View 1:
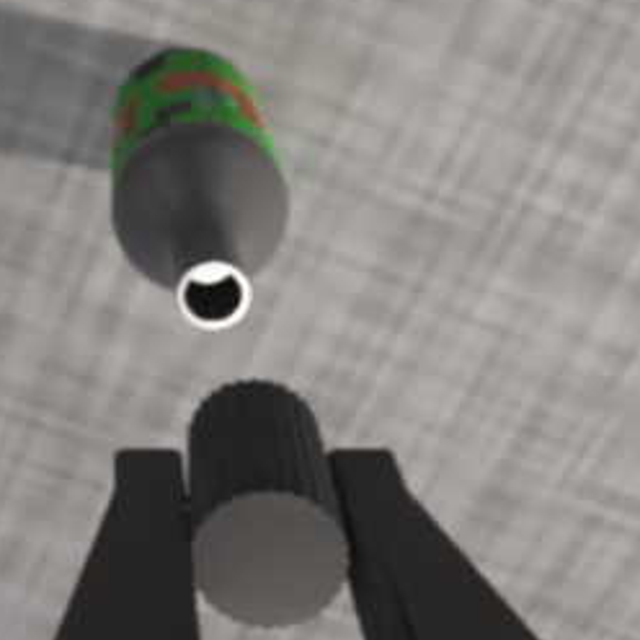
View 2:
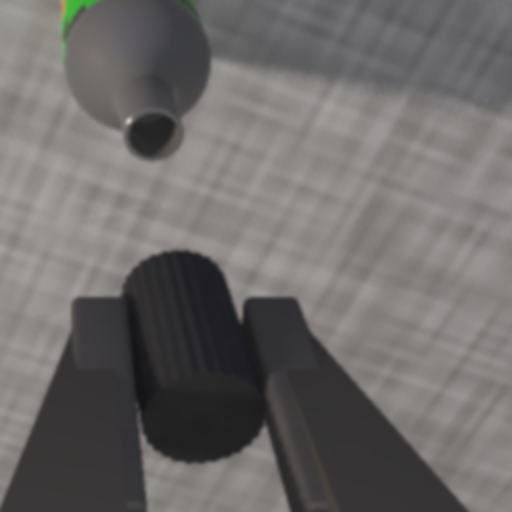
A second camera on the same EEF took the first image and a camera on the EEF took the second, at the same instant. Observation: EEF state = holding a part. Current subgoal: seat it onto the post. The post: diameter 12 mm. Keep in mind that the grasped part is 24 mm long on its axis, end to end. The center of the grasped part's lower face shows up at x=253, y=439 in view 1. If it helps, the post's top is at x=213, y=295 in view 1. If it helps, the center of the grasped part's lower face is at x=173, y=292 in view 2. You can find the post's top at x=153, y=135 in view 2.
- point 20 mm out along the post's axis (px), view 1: x=223, y=358
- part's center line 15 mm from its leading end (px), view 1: x=262, y=509
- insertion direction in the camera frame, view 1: [0.02, -0.34, 0.94]
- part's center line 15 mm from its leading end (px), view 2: x=191, y=365
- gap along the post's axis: 45.3 mm
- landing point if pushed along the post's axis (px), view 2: x=145, y=150
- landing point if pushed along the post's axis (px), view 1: x=223, y=277
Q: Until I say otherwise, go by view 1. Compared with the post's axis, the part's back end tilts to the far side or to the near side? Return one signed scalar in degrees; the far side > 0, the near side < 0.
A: -4
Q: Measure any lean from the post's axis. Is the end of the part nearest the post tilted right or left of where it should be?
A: right
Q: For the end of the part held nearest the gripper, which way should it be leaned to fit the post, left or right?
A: right
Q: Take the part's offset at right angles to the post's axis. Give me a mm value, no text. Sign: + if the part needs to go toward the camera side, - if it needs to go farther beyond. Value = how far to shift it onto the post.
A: -2.9
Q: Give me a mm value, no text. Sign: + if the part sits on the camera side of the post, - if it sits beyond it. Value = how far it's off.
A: 2.9
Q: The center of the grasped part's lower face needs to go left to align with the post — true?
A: yes
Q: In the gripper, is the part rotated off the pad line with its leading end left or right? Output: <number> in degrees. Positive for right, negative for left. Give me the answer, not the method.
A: +3
